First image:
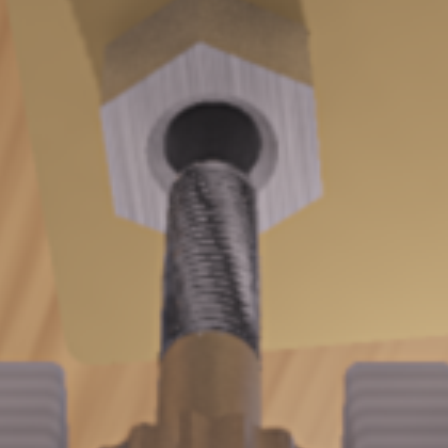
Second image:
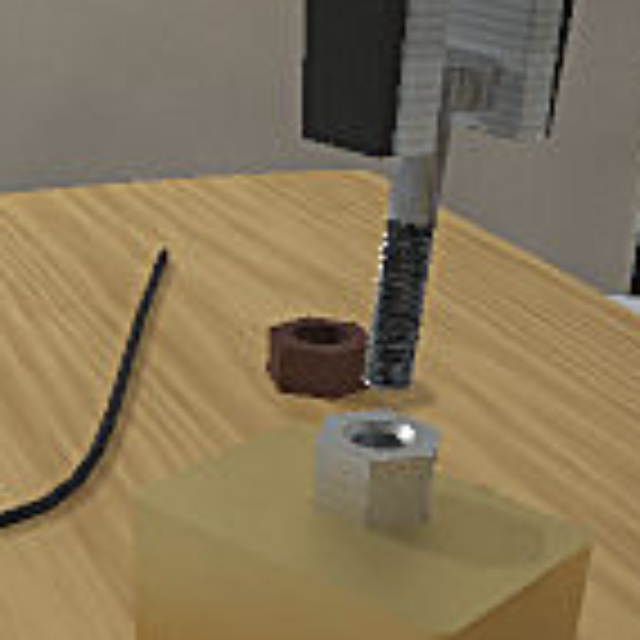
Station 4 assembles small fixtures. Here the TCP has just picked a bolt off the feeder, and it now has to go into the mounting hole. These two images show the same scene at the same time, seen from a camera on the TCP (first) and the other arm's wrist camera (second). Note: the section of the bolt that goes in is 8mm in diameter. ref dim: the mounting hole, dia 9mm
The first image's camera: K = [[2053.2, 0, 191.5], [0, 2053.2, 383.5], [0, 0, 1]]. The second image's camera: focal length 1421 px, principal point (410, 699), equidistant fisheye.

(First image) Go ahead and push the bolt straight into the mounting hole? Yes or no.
No. Tilt the bolt's rear end 2.9° farther from the camera, pivoting on its tip. Then guide it straight in.
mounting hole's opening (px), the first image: (212, 152)
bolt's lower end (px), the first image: (212, 200)
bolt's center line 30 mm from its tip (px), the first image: (209, 389)
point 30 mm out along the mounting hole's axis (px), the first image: (215, 340)
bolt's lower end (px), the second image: (386, 382)
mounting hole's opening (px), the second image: (379, 434)
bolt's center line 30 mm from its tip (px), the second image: (413, 205)
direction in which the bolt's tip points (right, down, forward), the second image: [-0.14, 0.80, 0.58]
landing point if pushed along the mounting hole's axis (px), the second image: (381, 435)
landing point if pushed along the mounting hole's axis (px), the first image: (211, 148)
